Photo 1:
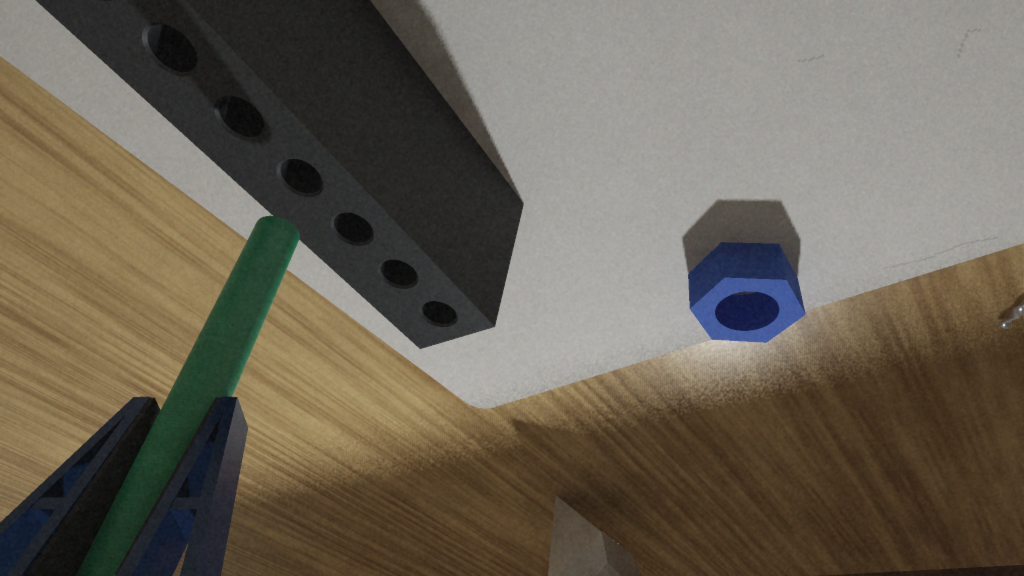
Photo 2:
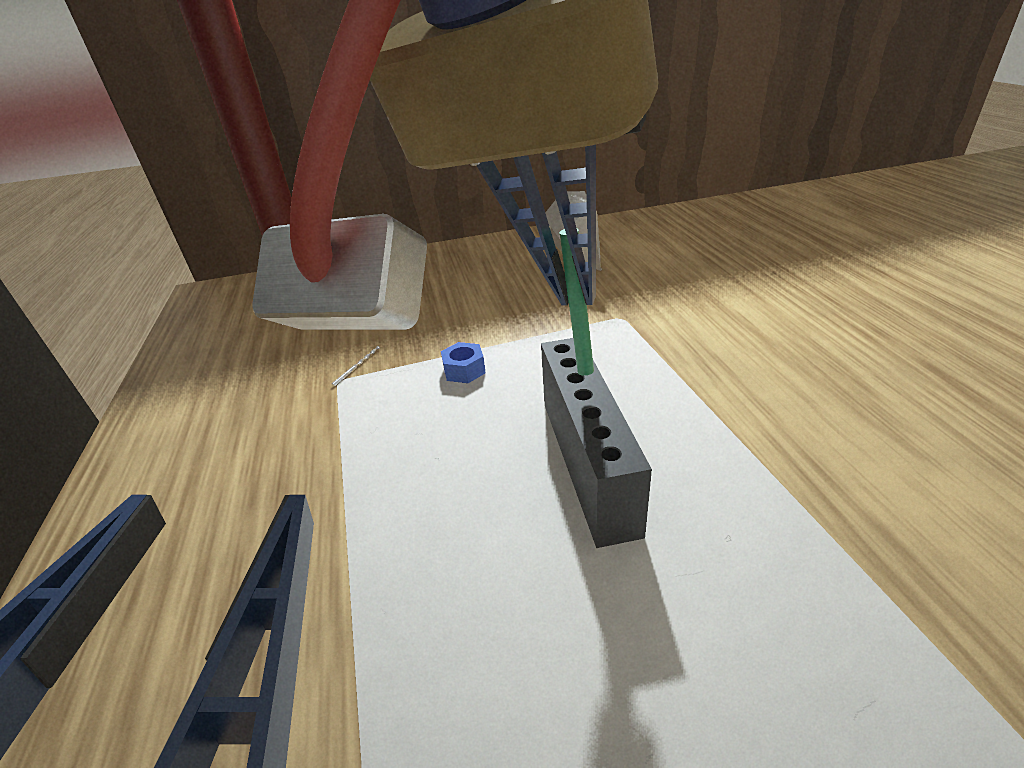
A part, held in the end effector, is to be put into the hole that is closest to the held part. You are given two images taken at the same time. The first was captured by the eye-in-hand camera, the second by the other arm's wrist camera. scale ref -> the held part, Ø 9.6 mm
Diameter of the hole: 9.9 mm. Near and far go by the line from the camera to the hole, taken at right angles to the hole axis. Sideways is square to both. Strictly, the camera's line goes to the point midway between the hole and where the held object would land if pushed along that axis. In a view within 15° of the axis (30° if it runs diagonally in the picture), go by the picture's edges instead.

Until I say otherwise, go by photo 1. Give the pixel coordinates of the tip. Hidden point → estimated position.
(277, 232)

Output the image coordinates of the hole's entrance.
(300, 178)

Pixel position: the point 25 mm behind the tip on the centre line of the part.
(236, 319)

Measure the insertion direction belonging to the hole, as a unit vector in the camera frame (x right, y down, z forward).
[0.16, -0.73, 0.67]

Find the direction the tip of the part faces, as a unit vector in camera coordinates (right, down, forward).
[0.06, -0.74, 0.67]

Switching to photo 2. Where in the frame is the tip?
(585, 371)

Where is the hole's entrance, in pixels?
(583, 394)

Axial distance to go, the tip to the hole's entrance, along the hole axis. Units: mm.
14.4 mm

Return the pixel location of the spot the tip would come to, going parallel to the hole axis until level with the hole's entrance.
(585, 390)

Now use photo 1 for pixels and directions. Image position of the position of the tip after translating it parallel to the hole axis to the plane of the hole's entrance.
(303, 191)

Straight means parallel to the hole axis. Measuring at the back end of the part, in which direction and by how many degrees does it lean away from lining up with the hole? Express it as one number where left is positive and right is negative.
-5°

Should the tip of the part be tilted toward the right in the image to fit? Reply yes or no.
yes

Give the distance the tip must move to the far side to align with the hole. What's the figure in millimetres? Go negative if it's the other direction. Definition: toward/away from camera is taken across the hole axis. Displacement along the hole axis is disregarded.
-3.4

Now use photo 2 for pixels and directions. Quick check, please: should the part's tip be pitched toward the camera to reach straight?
No

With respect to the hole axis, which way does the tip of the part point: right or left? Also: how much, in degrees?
6° right

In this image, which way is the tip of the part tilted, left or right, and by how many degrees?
Right, 6 degrees
